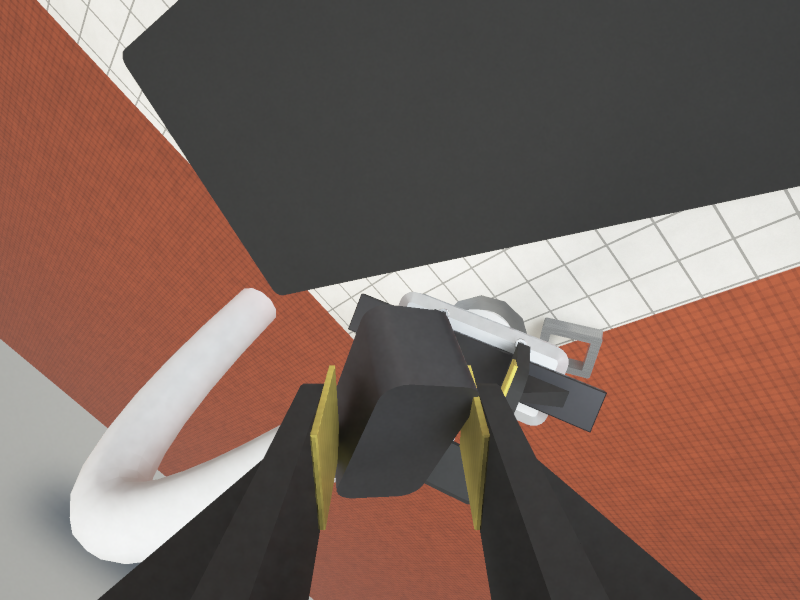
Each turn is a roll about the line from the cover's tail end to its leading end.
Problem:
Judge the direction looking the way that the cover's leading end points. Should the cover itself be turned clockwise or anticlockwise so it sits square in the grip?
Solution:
Anticlockwise
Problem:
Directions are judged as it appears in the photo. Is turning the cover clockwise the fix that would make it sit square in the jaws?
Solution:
No
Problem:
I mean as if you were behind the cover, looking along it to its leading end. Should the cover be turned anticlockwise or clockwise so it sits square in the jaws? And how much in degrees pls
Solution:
19° anticlockwise
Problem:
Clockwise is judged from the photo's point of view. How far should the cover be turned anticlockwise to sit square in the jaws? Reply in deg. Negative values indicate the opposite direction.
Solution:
+19
